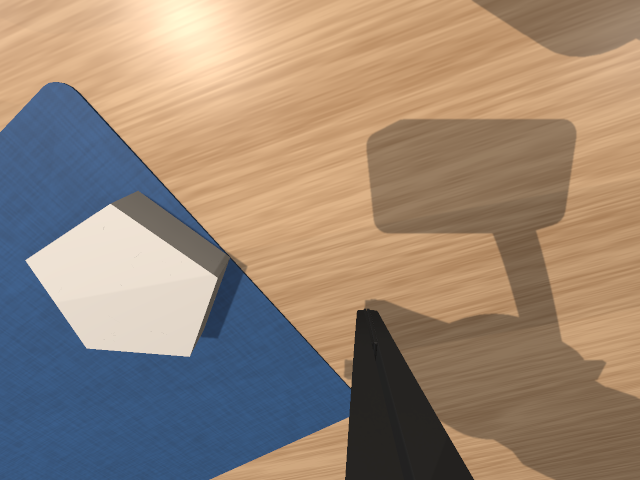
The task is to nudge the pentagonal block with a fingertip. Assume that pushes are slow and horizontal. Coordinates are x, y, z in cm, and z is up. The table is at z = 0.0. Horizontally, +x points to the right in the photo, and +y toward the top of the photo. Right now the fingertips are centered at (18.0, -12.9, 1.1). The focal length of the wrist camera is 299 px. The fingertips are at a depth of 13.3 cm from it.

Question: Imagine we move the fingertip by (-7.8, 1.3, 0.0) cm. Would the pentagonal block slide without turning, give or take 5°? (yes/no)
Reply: yes

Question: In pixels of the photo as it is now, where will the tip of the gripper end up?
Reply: (185, 292)

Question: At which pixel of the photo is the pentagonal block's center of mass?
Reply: (139, 282)
